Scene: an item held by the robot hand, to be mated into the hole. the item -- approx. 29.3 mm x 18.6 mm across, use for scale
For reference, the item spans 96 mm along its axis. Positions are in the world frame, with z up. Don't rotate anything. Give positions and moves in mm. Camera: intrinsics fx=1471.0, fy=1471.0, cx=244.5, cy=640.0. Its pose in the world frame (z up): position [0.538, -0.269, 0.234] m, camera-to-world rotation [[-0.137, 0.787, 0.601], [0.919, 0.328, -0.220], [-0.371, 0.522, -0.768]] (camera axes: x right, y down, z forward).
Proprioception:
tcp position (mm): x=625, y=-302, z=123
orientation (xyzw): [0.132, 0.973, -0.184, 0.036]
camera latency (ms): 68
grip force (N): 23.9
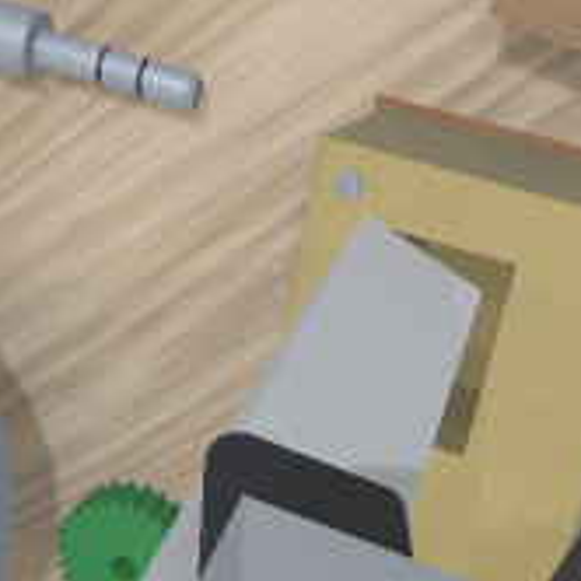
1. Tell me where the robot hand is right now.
x=625, y=-302, z=123
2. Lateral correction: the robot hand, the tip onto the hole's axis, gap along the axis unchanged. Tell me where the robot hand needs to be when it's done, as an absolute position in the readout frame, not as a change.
x=630, y=-297, z=124
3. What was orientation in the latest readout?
[0.132, 0.973, -0.184, 0.036]
